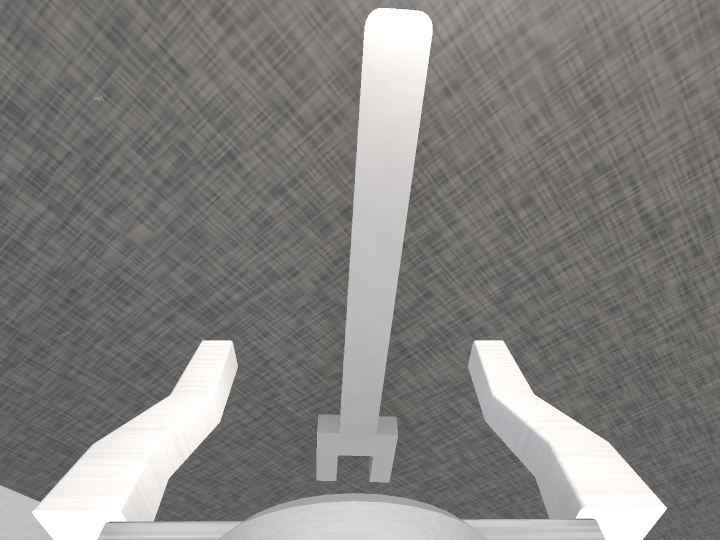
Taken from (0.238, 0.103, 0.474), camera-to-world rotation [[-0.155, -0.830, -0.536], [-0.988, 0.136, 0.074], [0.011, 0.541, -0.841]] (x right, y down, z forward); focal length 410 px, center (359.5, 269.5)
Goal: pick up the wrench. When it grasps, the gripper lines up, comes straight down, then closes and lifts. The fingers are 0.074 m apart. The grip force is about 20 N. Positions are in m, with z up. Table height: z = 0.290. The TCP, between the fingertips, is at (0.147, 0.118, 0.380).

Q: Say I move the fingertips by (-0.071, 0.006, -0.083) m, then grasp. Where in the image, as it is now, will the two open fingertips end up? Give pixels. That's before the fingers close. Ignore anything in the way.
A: (299, 340) and (427, 340)

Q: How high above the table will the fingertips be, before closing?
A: 0.007 m

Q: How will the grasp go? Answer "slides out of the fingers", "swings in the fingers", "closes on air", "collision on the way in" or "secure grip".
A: secure grip

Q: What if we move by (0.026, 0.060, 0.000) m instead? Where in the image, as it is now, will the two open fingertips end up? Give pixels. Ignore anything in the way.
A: (7, 314) and (263, 314)

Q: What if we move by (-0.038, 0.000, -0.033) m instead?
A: (281, 363) and (453, 363)
